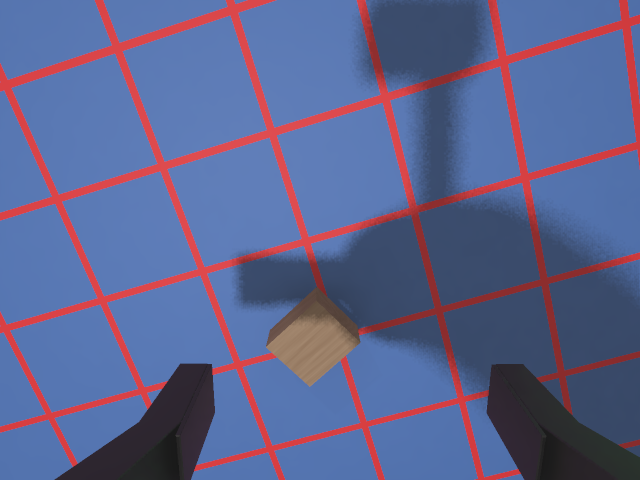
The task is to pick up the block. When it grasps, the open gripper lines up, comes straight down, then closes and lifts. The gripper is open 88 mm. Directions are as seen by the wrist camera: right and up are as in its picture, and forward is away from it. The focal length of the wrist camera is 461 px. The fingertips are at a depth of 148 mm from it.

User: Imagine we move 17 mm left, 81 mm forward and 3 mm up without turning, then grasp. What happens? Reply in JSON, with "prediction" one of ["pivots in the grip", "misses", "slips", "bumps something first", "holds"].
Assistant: {"prediction": "holds"}
